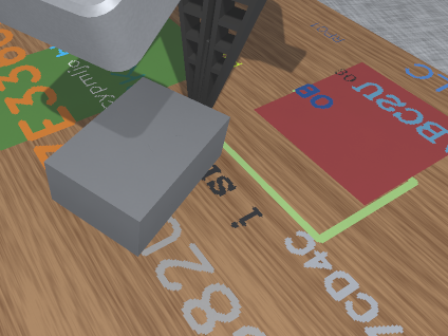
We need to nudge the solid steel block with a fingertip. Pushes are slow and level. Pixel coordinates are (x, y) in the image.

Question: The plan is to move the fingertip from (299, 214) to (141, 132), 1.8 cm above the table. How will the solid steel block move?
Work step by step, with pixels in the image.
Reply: In the image, it goes mostly left.
The center of mass is at (140, 158). Projected to the push's height, it's at (141, 147).
The push's line passes above the center of mass.
Pushing left, above the center of mass, turns it counterclockwise.
Answer: It slides, and turns counterclockwise by about 20° (seen from above).
